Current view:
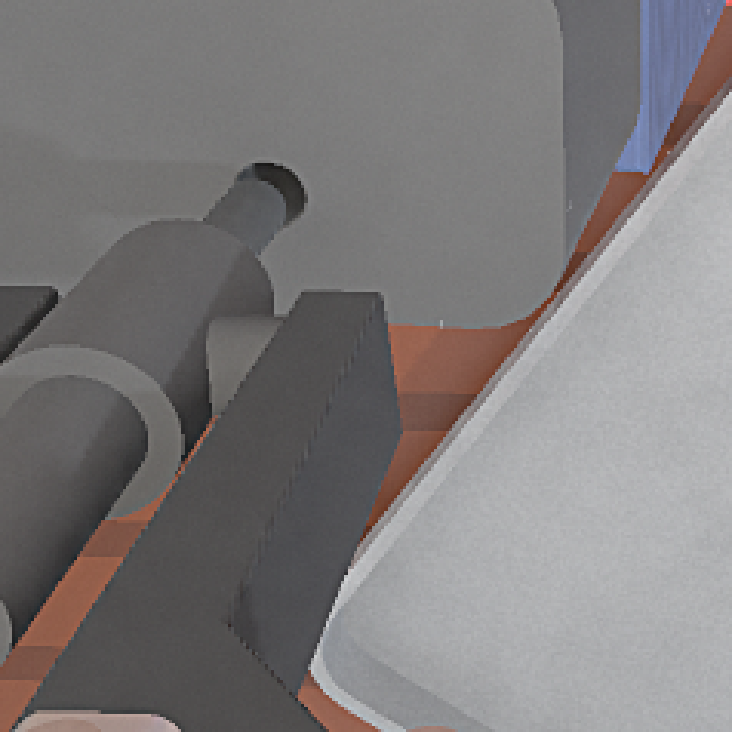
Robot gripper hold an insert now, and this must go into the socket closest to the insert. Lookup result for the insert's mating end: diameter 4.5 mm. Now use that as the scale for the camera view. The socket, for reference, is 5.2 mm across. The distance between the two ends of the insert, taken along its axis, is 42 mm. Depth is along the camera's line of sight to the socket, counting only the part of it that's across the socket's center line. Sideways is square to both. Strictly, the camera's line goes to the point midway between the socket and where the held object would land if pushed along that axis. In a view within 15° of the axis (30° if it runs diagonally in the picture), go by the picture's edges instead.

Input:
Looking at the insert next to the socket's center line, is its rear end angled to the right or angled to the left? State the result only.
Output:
Right
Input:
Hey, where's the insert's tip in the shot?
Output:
[255, 206]
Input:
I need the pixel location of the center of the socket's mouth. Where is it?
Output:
[269, 195]
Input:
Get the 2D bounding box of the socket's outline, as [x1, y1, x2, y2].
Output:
[234, 163, 304, 227]
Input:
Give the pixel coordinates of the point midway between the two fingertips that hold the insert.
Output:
[192, 362]
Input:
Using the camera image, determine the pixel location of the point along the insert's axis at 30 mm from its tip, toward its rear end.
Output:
[50, 470]
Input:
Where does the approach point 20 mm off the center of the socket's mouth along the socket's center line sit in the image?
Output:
[131, 349]
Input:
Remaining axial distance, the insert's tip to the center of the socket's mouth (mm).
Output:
2.3 mm
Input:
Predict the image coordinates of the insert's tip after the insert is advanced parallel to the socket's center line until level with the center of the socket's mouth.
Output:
[269, 192]
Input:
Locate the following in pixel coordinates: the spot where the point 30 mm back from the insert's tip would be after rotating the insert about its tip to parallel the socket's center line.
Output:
[17, 470]
